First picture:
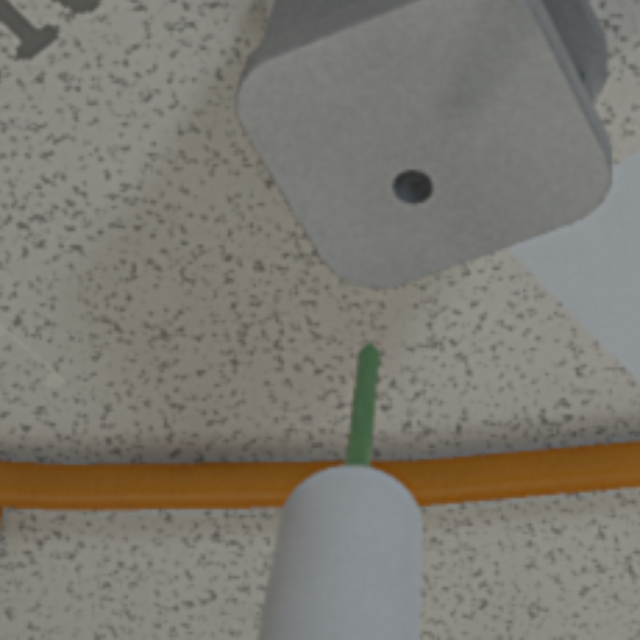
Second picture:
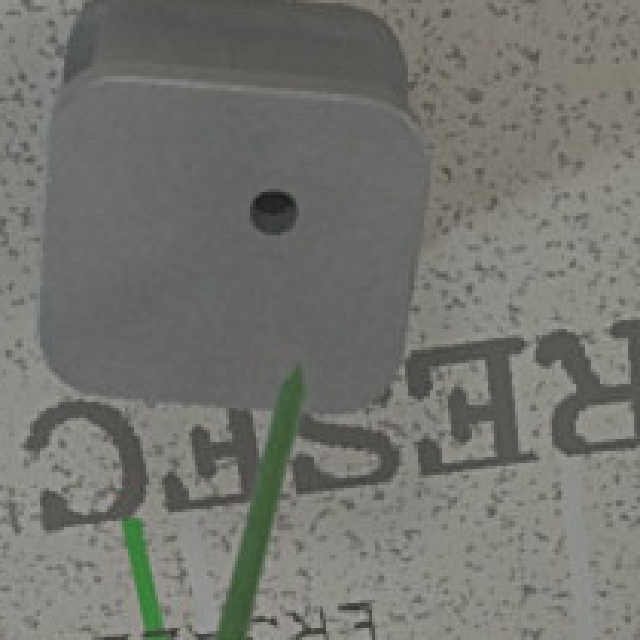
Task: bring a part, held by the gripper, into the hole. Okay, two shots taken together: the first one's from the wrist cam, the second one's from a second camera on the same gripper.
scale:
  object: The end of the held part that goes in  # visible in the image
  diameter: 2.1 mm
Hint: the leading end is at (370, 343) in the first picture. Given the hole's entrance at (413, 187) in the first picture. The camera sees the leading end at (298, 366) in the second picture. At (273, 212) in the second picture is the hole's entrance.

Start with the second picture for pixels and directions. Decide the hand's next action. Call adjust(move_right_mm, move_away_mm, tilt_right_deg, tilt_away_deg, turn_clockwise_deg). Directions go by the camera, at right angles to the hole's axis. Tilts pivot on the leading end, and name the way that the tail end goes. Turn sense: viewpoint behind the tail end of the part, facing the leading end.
adjust(-1.3, -1.5, 11, -11, 0)
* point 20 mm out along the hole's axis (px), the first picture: (397, 298)
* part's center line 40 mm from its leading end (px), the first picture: (347, 560)
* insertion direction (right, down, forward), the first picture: [0.00, -0.44, 0.90]
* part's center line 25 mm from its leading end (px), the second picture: (243, 588)
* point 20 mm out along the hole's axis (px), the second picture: (279, 307)
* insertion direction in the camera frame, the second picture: [0.00, -0.44, 0.90]
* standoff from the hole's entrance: 28 mm
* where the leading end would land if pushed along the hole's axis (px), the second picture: (288, 226)
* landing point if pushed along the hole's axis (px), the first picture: (395, 182)

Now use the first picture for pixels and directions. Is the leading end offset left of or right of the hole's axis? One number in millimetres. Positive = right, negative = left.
-2

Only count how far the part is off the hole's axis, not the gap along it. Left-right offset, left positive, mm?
2 mm

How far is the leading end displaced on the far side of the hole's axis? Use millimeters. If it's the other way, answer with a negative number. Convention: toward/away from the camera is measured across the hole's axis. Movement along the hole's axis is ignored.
0

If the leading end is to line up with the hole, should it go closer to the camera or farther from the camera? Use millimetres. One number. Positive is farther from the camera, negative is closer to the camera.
0
